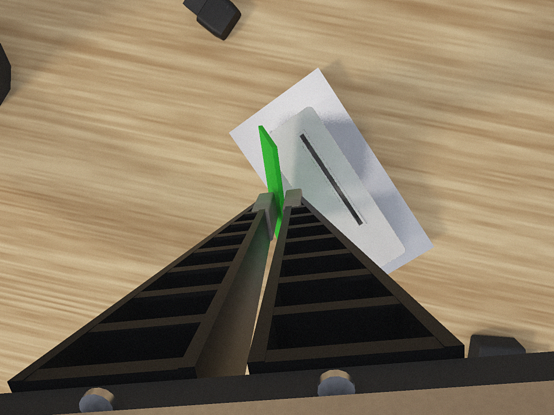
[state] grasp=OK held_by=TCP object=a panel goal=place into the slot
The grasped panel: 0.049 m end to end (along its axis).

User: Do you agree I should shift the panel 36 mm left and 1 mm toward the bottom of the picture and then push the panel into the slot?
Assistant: Not yet. That move goes the wrong way. Swing the panel's tail end 14 degrees left and 11 degrees toward the top of the picture, pivoting on its leading end. Twist it 27 degrees counterclockwise, as seen from its tail end. Move the panel 36 mm right and 1 mm toward the bottom of the picture. Then push it straight in.
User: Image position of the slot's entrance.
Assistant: [331, 180]
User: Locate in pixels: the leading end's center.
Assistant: [268, 182]
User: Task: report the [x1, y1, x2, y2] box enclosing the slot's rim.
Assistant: [299, 133, 363, 225]
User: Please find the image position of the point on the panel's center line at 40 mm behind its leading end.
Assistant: [281, 210]
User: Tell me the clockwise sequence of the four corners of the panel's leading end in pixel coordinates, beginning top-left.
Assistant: [258, 126], [262, 126], [278, 231], [274, 232]
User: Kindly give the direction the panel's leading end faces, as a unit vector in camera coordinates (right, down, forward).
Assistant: [-0.17, -0.38, 0.91]
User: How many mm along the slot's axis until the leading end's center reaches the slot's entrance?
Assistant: Unclear from nearly end-on: probably 6 to 29 mm. A side view would settle it.
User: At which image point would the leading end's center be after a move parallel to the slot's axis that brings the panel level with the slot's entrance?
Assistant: [271, 179]
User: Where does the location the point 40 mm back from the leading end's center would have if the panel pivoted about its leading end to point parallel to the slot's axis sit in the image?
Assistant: [259, 193]
